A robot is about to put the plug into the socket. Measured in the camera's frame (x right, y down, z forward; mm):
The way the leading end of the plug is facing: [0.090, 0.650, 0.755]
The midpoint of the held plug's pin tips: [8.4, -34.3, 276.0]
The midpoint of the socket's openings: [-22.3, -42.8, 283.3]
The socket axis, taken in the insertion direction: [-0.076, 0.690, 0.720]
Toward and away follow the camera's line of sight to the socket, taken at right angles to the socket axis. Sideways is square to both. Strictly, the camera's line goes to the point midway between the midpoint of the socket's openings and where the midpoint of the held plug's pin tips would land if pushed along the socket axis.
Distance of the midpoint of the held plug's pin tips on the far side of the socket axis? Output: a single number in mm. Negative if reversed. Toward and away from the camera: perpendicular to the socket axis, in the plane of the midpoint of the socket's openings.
-10.3
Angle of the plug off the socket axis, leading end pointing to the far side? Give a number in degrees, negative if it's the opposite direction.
+3
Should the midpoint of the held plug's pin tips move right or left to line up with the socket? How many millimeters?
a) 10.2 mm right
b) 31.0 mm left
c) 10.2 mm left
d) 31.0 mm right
b
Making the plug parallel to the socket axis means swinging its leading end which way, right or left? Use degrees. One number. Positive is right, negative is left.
-9
